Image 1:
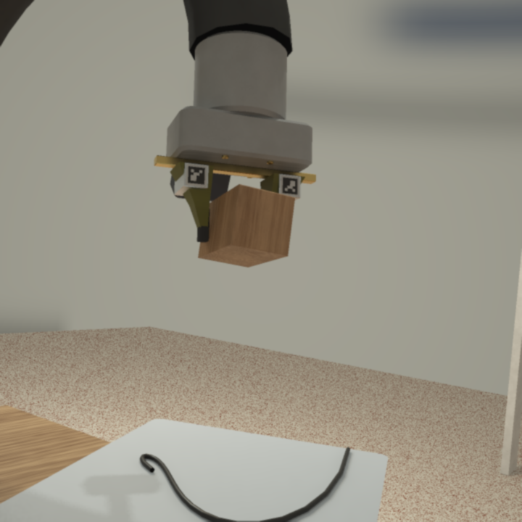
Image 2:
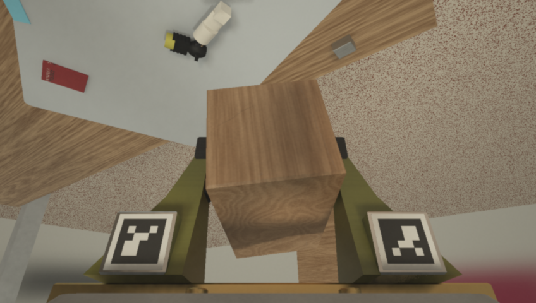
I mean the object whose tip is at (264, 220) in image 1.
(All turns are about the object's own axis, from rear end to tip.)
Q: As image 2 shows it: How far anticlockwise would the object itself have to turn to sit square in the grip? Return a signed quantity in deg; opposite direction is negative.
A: -7

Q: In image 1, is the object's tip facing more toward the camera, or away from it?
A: toward

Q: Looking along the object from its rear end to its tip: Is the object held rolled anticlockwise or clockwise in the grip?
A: anticlockwise
